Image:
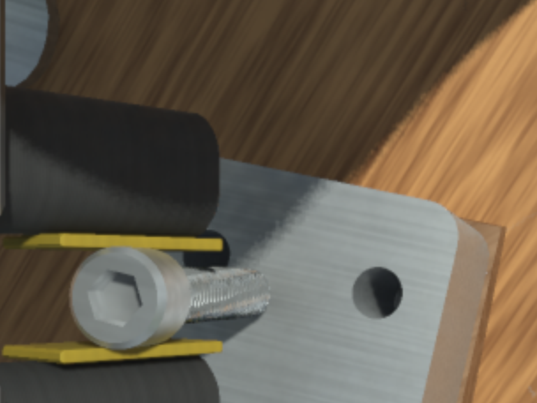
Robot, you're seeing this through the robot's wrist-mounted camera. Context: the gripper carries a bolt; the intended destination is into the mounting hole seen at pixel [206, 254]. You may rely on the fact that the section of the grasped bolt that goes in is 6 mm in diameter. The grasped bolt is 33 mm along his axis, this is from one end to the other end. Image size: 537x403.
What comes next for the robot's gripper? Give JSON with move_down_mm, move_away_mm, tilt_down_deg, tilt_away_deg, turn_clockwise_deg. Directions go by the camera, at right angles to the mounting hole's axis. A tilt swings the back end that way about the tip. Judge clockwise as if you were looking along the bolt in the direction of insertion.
{"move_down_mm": -3.4, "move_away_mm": 7.9, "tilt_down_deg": -4, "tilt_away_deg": 4, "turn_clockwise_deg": 0}

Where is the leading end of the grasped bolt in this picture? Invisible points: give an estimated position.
[248, 292]

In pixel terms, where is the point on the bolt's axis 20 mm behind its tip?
[178, 295]

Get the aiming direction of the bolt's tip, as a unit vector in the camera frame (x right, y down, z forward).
[0.12, 0.00, 0.99]

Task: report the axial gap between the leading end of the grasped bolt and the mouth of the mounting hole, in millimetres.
3.0

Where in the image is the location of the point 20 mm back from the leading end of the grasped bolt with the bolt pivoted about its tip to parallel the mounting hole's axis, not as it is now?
[169, 277]

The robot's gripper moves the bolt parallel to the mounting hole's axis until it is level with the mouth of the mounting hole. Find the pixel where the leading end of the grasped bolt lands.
[257, 294]
